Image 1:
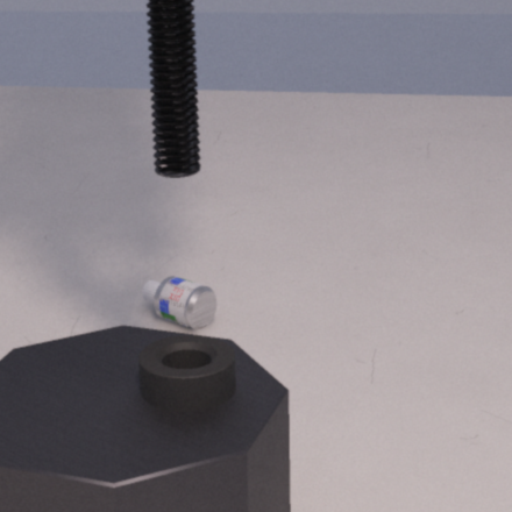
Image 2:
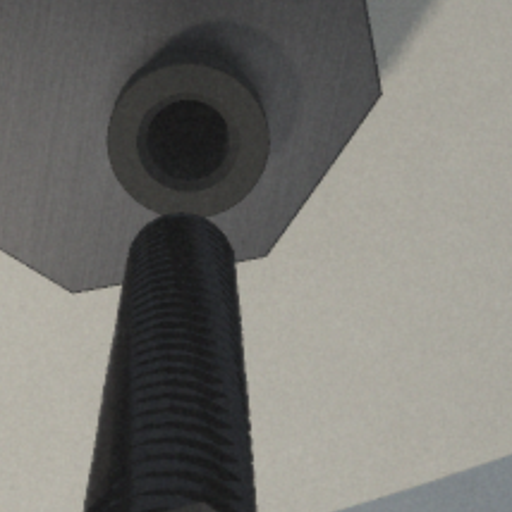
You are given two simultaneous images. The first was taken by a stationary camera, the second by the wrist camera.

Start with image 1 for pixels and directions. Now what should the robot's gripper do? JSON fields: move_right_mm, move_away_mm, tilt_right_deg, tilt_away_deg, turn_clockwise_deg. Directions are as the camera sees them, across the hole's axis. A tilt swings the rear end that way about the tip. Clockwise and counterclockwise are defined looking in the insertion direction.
{"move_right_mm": 0.3, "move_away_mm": 0.5, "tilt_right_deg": 0, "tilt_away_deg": 0, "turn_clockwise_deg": 0}
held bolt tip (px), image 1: (177, 171)
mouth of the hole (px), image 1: (186, 355)
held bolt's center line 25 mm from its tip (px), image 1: (174, 98)
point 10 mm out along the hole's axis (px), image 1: (185, 329)
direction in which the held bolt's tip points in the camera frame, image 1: [0.05, 0.93, 0.35]
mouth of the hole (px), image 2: (188, 142)
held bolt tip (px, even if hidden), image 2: (181, 260)
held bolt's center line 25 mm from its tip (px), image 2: (178, 333)
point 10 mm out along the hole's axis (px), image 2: (187, 155)
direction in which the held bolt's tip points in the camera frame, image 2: [0.03, -0.26, 0.97]
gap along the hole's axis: 68.1 mm
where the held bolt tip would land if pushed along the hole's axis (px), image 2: (185, 142)
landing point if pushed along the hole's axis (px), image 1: (185, 355)
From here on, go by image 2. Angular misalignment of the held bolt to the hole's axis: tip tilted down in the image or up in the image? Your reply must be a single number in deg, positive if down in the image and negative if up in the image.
0
